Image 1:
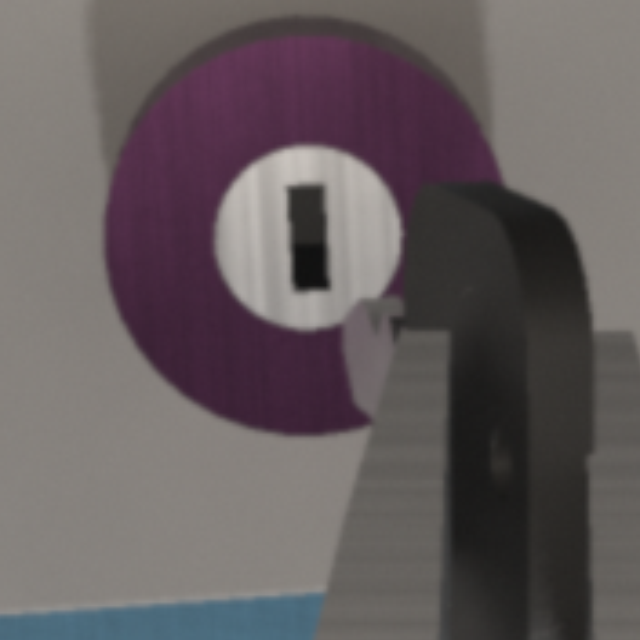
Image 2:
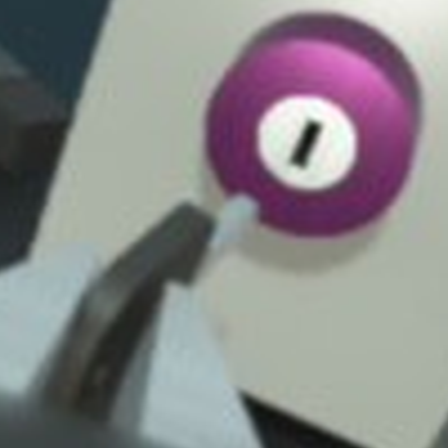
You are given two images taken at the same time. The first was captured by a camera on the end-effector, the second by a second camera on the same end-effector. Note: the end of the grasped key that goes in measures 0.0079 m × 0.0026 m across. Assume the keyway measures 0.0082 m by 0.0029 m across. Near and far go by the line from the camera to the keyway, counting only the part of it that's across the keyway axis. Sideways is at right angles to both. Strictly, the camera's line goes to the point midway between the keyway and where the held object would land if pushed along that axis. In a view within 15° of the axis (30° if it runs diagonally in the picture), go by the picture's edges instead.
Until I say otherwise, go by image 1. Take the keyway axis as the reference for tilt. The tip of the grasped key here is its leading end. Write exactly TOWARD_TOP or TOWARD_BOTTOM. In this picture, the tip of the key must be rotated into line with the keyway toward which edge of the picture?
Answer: TOWARD_TOP

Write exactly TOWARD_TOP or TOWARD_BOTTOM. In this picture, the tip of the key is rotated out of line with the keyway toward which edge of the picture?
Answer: TOWARD_BOTTOM

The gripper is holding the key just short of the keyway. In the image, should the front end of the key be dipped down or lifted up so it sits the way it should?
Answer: up

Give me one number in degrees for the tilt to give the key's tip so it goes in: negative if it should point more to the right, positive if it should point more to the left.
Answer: -11.1°

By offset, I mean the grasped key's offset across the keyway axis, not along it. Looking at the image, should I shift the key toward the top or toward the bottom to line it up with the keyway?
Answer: Shift it toward the top of the image.

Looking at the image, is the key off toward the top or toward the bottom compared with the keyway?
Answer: It's off toward the bottom of the image.

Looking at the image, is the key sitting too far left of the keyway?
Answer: No

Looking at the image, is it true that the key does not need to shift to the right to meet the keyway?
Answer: Yes

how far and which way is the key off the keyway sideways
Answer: 3 mm right
